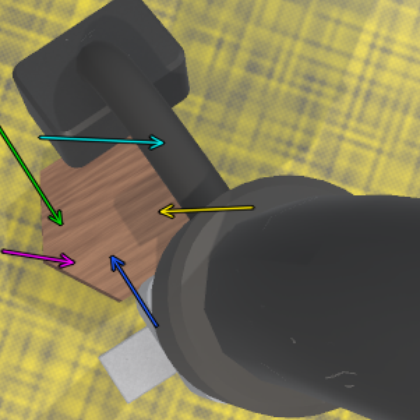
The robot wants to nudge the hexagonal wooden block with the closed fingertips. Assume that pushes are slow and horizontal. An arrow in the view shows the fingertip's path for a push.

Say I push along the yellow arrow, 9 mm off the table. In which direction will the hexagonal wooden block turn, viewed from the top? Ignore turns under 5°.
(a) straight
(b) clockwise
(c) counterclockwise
a
